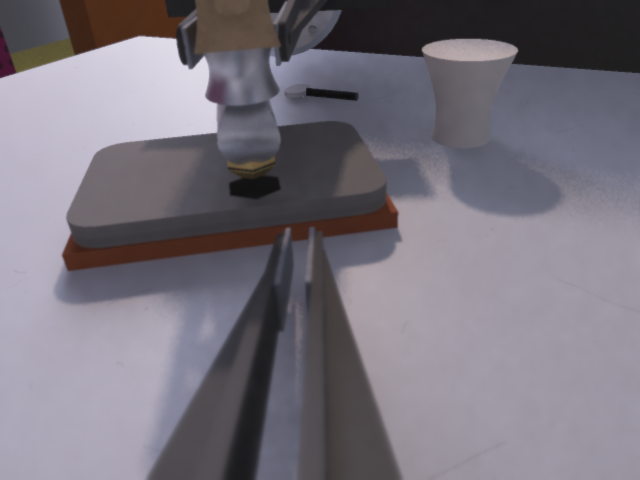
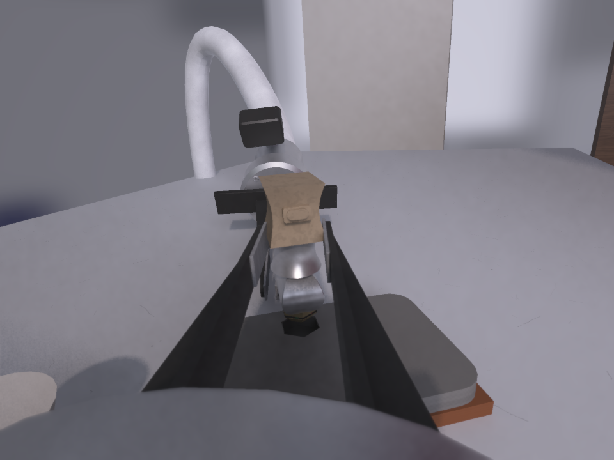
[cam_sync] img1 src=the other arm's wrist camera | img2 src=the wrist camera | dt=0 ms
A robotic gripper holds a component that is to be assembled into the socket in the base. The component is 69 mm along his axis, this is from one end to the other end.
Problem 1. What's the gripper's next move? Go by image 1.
It's lined up and straight, so push it straight in.
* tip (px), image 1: (252,173)
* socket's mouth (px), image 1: (254,186)
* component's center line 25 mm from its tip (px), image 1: (243,103)
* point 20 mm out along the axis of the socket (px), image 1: (247,132)
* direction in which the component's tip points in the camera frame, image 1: [0.05, 0.84, 0.54]
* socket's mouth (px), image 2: (300,324)
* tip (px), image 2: (299,316)
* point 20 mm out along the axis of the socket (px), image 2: (297,289)
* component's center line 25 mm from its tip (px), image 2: (296,271)
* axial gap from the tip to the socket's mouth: 4.9 mm
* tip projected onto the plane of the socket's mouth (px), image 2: (300,325)
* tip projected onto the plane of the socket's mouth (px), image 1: (254,185)
